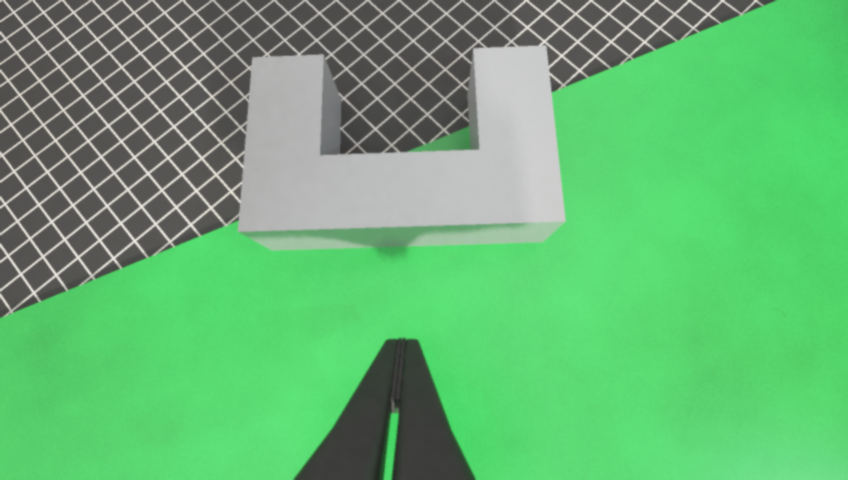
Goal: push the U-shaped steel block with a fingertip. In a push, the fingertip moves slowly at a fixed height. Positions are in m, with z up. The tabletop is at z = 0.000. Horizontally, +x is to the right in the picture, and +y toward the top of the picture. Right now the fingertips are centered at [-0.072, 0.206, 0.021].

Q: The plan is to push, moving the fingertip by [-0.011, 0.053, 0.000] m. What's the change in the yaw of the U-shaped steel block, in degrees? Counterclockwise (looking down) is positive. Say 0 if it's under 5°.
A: -13

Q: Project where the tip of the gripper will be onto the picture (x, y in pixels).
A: [369, 176]

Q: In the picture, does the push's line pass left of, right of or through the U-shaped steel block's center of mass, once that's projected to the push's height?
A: Left of it

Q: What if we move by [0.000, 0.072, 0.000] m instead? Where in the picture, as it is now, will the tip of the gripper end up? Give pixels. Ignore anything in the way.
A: [405, 124]

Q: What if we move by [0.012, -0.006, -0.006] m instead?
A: [443, 364]

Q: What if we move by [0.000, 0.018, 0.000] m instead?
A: [403, 284]
